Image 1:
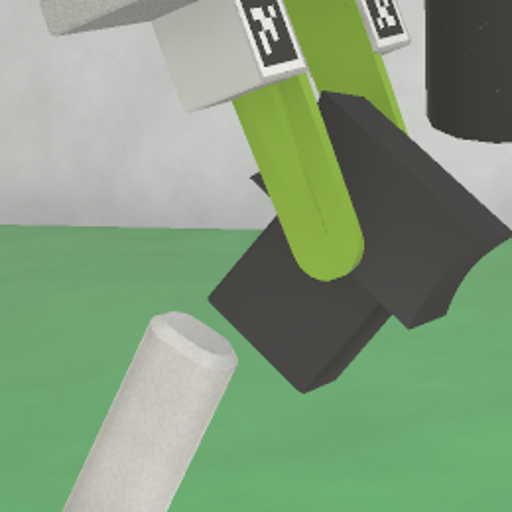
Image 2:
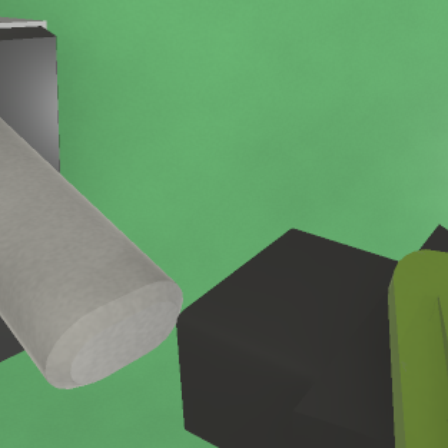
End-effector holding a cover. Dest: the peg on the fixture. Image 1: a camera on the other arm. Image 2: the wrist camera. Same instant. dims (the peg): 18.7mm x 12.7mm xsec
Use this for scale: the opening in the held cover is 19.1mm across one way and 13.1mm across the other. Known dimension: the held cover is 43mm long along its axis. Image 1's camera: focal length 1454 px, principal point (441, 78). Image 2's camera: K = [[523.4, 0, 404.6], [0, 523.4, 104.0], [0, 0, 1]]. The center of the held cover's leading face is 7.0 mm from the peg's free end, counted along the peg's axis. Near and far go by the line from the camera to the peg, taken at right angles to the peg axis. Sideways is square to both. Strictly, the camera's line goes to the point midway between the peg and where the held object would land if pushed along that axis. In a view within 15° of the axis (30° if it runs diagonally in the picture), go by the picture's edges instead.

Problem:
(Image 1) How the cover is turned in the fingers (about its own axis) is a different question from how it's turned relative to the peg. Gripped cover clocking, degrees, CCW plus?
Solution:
-2°

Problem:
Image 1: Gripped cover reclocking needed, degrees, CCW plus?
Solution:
+2°

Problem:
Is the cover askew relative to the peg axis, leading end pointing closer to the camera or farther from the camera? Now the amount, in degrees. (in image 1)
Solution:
6 deg closer

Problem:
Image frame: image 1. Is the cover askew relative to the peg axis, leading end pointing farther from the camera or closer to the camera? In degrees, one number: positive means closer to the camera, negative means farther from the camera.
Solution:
6

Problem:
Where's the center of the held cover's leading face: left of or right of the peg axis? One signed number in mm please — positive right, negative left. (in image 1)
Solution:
13.0

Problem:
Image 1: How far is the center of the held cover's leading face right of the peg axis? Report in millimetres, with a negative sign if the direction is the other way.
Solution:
13.0

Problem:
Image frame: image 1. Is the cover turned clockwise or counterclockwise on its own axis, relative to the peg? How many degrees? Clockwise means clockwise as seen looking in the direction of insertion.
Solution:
0 deg

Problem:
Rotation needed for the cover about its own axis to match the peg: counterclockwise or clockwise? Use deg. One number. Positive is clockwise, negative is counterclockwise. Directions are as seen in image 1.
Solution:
0

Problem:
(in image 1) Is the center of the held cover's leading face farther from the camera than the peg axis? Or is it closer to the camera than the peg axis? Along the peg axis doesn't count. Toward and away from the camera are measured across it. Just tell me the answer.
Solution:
Closer

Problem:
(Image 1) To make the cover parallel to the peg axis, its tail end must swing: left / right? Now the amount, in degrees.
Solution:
14 deg left

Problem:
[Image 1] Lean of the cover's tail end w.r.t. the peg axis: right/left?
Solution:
Right
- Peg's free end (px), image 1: (198, 333)
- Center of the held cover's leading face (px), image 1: (272, 340)
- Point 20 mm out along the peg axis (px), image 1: (240, 243)
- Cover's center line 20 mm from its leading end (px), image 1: (340, 260)
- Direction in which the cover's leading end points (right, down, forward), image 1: [-0.64, 0.76, 0.12]
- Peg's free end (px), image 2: (128, 341)
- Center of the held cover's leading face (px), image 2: (244, 318)
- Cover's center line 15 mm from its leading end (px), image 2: (330, 353)
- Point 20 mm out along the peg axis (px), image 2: (219, 442)
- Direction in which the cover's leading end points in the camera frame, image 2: [-0.91, -0.17, 0.37]
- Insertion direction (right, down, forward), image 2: [-0.79, -0.38, 0.49]
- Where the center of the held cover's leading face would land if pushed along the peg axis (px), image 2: (215, 292)
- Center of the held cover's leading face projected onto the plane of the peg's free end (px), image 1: (256, 371)

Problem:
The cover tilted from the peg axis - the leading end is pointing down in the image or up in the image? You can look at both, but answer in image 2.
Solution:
Down

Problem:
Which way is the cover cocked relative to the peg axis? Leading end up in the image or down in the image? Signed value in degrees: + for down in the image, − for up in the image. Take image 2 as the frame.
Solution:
15
